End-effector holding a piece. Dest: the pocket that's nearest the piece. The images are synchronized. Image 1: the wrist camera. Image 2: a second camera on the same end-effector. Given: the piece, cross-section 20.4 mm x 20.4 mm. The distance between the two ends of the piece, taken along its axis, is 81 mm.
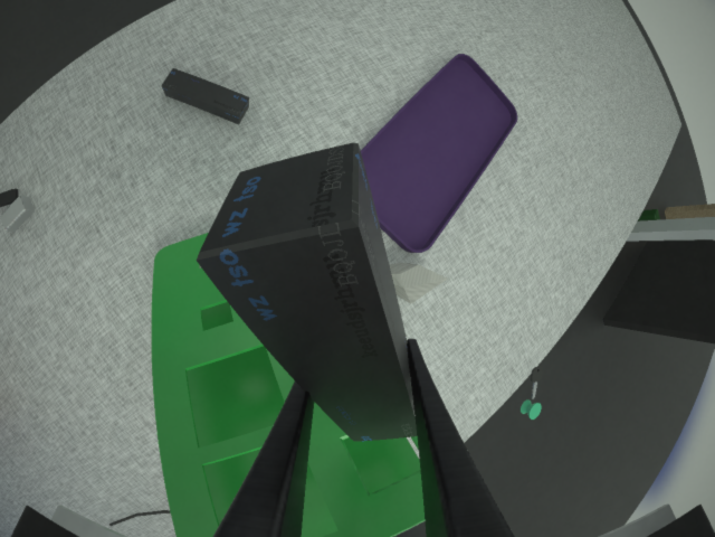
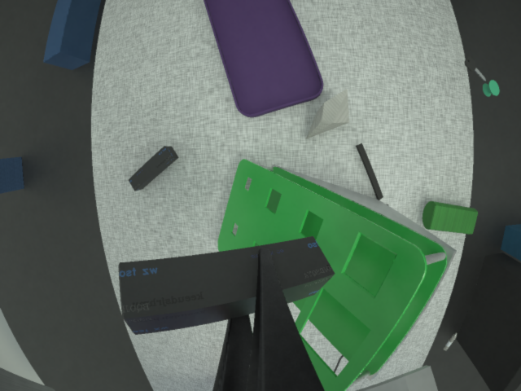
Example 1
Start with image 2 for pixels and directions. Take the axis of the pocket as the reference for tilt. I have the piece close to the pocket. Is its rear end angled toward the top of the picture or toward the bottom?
Bottom

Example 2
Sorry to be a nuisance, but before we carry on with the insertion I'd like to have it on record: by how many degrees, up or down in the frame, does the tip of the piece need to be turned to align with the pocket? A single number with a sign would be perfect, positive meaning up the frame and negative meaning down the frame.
-9°

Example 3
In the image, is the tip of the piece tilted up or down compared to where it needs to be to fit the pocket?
up

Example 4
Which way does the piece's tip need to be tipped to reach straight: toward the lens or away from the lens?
Away from the lens, by 9°.

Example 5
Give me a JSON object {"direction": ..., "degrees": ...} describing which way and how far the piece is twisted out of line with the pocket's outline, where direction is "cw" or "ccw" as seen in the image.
{"direction": "cw", "degrees": 25}

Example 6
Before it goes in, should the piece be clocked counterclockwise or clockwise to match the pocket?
counterclockwise

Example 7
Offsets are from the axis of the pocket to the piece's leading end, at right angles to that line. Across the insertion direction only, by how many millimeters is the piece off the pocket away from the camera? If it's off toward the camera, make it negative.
+3.2 mm

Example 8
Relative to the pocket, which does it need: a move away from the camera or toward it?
toward

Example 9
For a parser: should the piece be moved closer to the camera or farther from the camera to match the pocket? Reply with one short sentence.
It should be moved closer to the camera.

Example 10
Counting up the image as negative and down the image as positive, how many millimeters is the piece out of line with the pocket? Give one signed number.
-1.9 mm

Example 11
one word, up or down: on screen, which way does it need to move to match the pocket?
down

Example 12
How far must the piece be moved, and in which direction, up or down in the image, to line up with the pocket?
1.9 mm down
